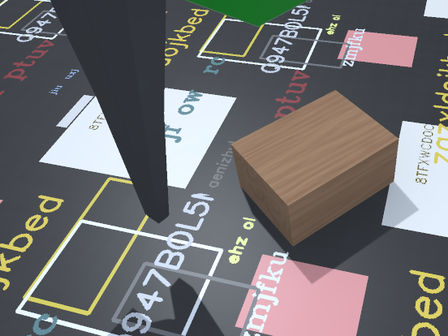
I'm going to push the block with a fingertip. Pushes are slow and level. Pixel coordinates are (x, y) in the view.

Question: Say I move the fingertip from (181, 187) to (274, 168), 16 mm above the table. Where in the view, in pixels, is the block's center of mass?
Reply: (315, 163)

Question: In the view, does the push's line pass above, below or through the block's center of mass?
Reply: Through it

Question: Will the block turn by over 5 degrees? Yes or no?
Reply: No
